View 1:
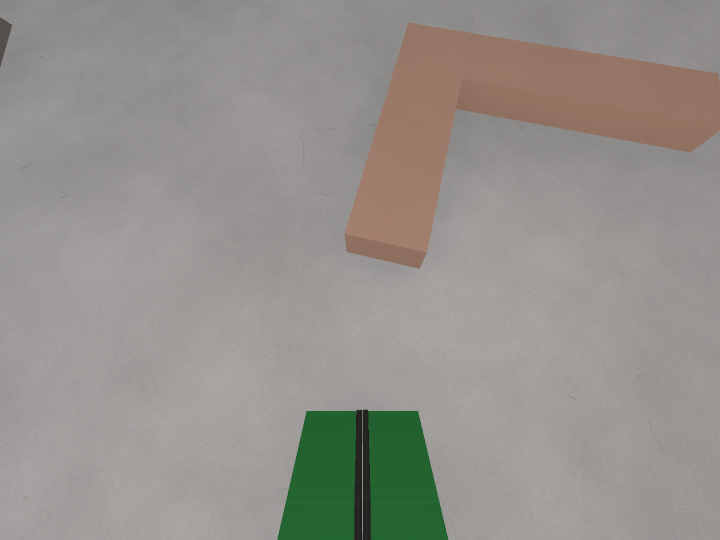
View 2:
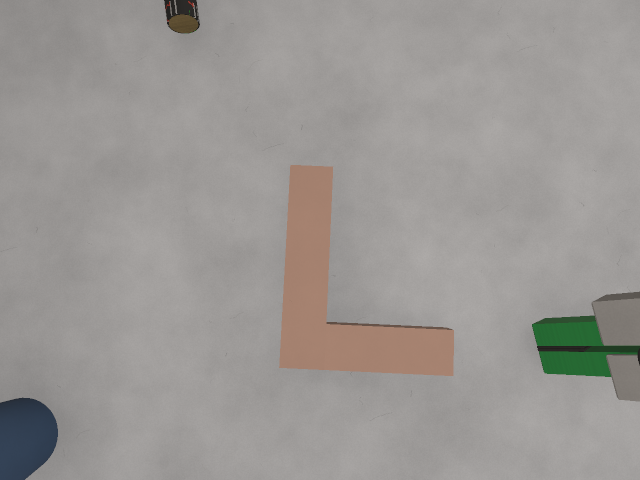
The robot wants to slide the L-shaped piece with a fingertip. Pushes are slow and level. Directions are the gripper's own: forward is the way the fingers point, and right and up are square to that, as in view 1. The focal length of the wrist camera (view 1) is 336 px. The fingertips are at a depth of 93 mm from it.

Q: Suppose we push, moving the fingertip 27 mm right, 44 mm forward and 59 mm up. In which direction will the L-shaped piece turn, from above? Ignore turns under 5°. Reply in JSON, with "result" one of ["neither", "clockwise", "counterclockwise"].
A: {"result": "neither"}
